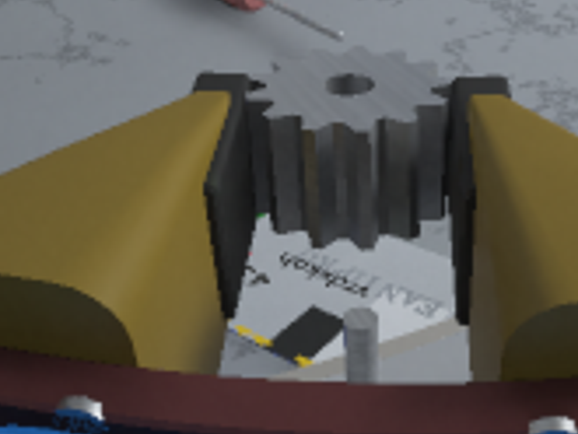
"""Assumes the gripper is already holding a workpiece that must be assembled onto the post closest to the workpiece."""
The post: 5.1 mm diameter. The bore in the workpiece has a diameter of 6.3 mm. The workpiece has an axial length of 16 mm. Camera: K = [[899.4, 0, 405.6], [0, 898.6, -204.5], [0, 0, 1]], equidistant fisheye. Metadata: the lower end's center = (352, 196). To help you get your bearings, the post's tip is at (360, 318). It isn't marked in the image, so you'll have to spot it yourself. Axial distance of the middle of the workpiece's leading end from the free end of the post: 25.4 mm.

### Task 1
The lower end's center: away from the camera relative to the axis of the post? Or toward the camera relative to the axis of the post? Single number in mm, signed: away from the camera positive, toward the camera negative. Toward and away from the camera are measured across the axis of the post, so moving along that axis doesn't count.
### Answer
-4
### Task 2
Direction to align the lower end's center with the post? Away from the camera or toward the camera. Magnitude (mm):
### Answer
away, 4 mm
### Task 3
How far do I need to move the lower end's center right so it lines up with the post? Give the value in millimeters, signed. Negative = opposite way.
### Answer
0
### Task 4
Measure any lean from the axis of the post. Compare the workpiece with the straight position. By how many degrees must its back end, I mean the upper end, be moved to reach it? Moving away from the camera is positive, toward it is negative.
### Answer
-3°
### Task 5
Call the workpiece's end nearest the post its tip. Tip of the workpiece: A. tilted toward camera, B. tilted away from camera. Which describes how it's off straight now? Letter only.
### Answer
A
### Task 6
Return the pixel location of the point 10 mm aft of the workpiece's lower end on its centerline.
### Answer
(350, 128)
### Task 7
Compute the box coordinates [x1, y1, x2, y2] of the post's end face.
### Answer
[342, 307, 378, 329]
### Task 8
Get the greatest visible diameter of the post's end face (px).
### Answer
36 px
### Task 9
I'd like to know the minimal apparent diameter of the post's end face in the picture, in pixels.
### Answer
23 px
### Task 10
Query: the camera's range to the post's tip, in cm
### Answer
13.7 cm
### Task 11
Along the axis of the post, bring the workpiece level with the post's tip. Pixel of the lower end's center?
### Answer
(357, 337)
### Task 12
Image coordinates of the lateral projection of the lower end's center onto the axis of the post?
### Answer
(355, 178)
